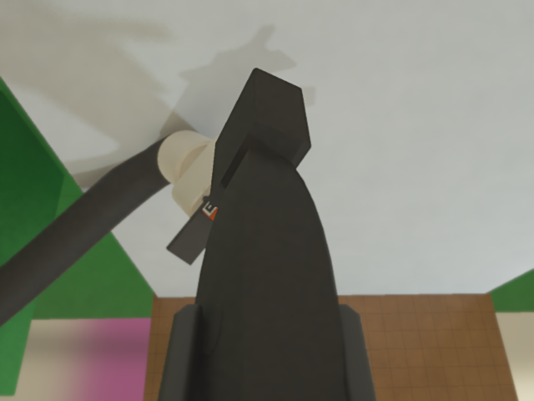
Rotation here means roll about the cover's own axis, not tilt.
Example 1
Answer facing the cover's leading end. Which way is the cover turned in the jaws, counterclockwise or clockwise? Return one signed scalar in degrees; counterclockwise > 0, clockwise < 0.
27

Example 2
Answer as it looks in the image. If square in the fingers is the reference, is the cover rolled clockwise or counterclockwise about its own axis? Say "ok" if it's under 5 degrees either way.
clockwise

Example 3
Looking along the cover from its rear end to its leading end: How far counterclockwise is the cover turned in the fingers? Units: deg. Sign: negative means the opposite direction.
-27

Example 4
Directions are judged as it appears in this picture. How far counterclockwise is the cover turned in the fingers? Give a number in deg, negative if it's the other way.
-27
